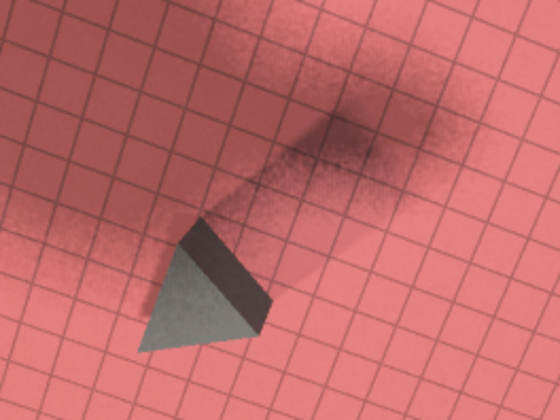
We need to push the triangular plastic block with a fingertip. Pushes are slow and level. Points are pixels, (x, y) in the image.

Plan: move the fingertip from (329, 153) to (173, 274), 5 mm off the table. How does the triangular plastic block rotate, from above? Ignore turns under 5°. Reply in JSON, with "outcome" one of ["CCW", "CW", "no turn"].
{"outcome": "CCW"}

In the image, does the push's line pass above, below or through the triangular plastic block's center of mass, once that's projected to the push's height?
Above it

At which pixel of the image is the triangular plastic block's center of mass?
(202, 293)
